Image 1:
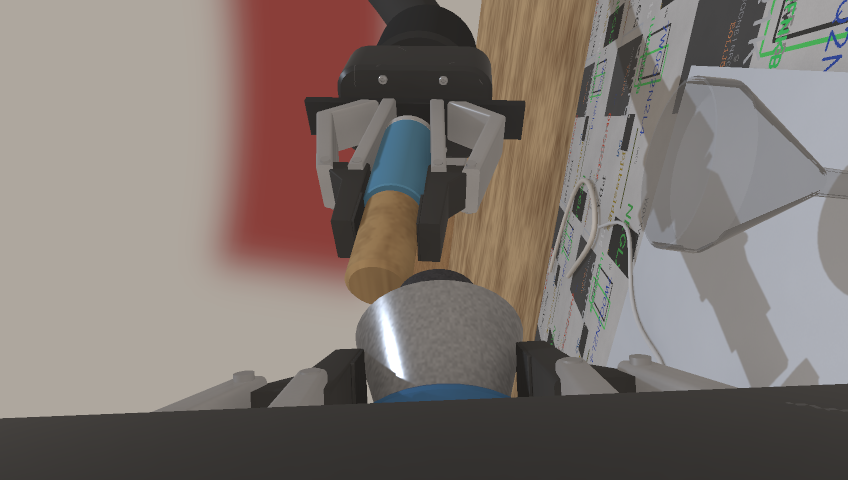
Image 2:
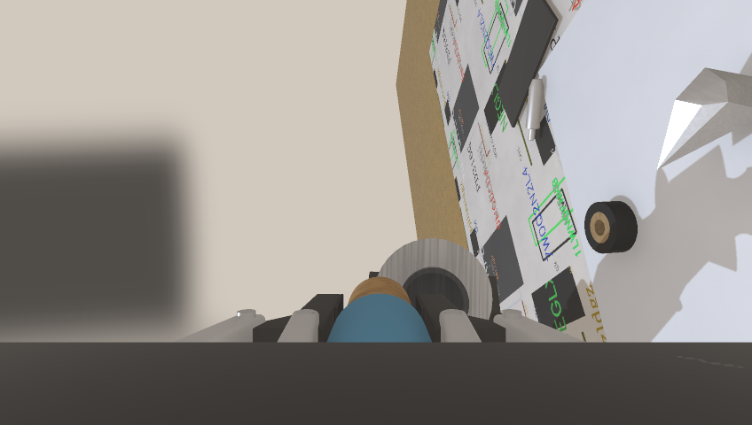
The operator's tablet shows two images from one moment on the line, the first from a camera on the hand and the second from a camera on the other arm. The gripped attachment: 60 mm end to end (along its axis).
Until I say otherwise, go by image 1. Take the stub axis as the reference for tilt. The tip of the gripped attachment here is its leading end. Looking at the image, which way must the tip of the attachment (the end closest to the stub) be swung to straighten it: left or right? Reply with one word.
right
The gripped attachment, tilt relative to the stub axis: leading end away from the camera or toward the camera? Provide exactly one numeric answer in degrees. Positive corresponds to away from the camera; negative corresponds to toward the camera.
4.8
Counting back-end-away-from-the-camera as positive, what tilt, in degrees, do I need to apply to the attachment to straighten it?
4.8 degrees
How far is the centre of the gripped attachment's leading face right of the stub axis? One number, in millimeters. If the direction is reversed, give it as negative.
22.6
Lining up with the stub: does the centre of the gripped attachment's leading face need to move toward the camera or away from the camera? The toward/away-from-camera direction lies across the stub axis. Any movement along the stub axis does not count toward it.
Away
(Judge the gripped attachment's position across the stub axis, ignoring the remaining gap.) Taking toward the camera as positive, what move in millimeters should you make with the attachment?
-3.0 mm
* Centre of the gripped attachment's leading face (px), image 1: (437, 298)
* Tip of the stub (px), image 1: (376, 287)
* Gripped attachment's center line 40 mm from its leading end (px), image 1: (441, 395)
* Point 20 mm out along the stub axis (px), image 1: (367, 330)
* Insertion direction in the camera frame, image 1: [0.08, -0.66, 0.74]
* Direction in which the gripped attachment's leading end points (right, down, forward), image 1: [-0.02, -0.61, 0.79]
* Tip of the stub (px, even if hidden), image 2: (379, 306)
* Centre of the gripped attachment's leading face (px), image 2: (433, 303)
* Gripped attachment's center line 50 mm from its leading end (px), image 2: (430, 289)
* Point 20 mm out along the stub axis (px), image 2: (379, 296)
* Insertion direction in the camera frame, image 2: [0.00, 0.00, -1.00]
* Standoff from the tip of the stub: 3.9 mm
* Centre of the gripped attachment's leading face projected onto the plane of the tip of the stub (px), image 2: (434, 305)
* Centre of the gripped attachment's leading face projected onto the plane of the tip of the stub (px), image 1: (438, 290)
